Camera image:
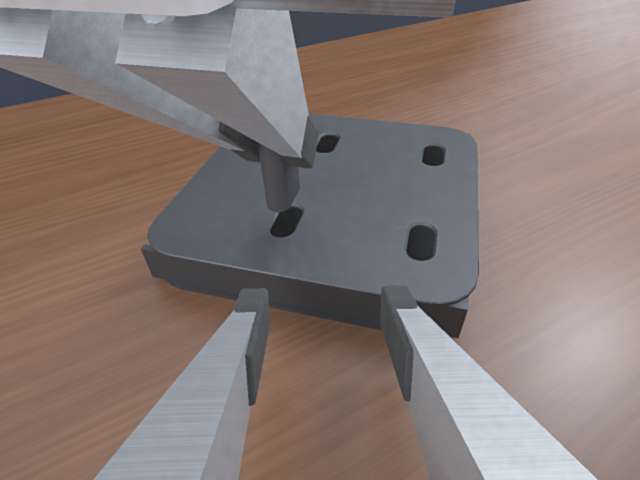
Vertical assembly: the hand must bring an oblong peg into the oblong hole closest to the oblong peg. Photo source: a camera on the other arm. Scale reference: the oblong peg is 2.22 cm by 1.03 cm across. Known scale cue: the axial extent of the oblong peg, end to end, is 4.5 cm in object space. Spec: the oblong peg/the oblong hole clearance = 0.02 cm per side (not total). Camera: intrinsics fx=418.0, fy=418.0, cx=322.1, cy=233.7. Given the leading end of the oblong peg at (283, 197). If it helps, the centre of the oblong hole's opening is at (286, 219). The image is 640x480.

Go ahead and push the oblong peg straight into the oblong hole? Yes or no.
Yes. It's lined up and straight, so push it straight in.

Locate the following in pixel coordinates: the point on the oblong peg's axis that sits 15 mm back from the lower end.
(280, 167)

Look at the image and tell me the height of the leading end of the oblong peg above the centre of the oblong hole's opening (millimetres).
12.0

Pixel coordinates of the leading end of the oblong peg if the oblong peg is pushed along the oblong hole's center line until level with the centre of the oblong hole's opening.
(286, 219)

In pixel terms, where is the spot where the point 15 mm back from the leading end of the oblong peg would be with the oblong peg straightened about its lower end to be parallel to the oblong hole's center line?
(280, 167)
